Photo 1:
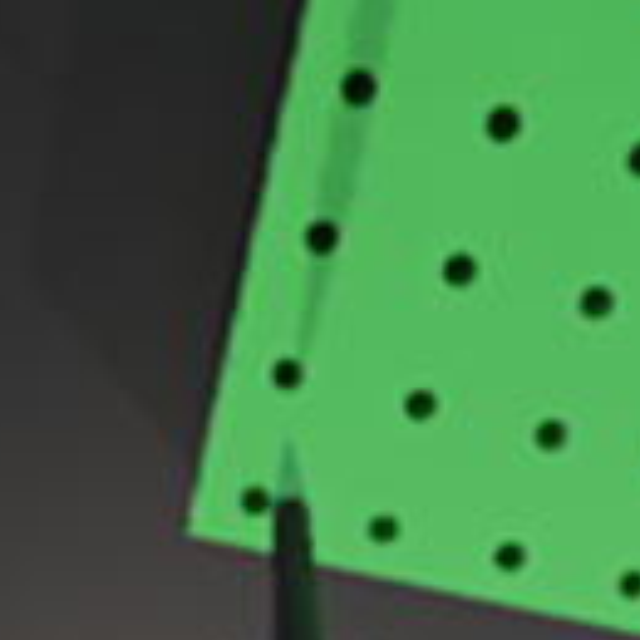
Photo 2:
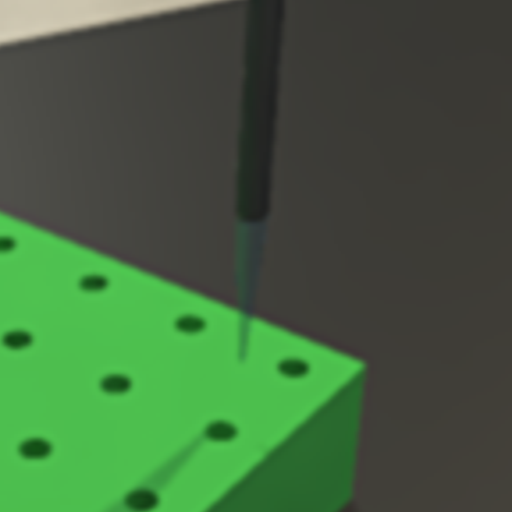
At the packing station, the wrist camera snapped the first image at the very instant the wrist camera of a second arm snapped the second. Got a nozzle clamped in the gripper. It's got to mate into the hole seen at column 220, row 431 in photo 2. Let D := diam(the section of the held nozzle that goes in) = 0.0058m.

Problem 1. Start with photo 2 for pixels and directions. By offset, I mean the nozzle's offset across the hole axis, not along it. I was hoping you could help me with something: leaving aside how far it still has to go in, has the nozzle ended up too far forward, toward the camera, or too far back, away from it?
back

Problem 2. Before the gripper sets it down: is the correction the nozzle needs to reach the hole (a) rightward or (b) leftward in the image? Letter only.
b

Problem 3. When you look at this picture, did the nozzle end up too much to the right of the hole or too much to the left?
right

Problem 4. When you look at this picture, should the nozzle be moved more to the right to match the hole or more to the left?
left
